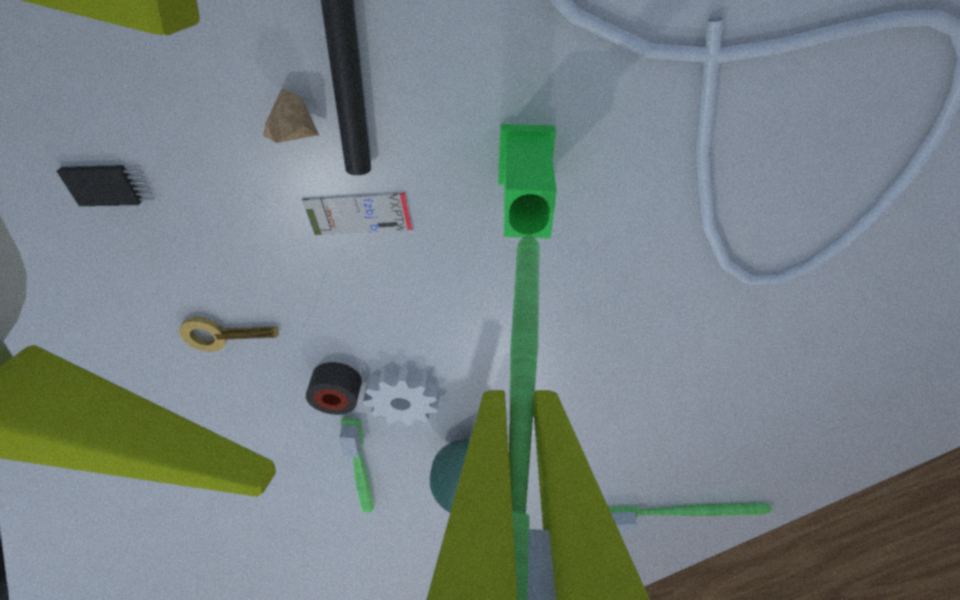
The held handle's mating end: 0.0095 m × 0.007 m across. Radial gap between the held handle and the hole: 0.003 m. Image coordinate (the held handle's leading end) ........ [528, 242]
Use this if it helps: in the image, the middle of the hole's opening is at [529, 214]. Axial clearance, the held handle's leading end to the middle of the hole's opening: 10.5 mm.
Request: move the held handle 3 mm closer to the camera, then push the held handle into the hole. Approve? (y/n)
No. Swing the held handle's rear end 3 degrees right, pivoting on its leading end. Then make that move, and slide it straight in.
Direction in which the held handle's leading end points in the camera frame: [0.09, -0.68, 0.73]
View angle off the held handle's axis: 36 degrees
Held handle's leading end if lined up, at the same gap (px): [530, 234]
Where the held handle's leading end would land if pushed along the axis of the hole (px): [527, 223]
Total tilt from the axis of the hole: 3 degrees
